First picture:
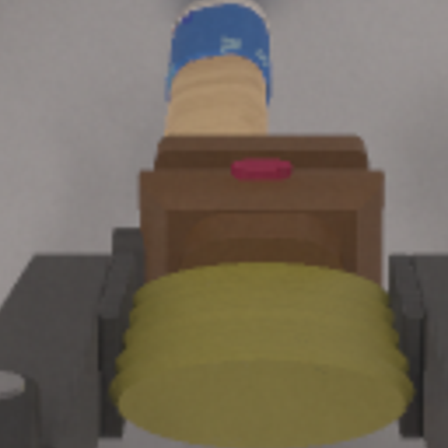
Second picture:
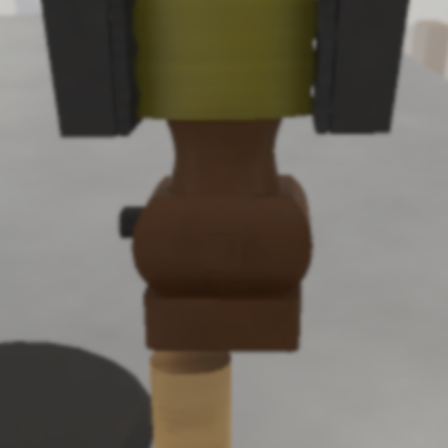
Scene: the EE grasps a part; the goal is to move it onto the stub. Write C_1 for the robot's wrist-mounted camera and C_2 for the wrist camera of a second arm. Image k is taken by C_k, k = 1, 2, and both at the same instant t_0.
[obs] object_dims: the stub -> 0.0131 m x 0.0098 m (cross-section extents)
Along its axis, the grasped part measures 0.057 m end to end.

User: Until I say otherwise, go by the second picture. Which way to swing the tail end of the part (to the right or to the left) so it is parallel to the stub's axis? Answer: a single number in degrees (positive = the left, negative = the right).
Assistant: 0
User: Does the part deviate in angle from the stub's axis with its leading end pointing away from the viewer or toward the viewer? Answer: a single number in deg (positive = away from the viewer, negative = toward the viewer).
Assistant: -6
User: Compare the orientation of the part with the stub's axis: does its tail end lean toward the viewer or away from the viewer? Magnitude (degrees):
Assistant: Away, 6°
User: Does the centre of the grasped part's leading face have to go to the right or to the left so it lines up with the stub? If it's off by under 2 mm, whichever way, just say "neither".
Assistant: Left
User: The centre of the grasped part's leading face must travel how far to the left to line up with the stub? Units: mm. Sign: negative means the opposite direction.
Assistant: 5.5
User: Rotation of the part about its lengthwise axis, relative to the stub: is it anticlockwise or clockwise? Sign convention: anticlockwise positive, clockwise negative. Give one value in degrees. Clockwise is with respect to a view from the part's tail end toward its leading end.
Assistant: -9
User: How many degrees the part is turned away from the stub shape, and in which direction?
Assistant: 9° clockwise
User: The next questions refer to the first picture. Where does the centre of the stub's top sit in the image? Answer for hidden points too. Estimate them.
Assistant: (212, 208)
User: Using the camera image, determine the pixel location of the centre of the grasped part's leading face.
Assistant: (261, 219)
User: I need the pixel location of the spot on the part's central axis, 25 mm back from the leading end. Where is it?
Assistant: (261, 286)
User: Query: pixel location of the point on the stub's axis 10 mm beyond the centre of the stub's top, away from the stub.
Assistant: (211, 240)
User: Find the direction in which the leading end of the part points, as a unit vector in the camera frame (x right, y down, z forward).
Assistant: [0.00, -0.27, 0.96]
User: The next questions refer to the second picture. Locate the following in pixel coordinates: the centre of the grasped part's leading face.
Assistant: (225, 327)
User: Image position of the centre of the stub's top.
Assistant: (190, 358)
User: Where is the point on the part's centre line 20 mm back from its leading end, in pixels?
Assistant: (224, 196)
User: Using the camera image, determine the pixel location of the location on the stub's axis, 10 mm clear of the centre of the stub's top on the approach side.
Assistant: (188, 300)
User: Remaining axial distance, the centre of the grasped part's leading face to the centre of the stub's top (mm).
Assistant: 5.2 mm
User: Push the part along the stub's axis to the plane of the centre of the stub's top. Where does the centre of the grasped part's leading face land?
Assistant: (225, 357)
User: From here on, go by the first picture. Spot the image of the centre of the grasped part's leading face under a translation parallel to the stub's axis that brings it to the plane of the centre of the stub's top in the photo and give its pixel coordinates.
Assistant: (261, 202)
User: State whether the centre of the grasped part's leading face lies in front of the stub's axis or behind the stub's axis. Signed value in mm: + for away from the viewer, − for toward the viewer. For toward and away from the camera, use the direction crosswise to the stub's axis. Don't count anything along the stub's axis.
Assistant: -0.7
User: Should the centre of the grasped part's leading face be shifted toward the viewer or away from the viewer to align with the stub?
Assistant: Away
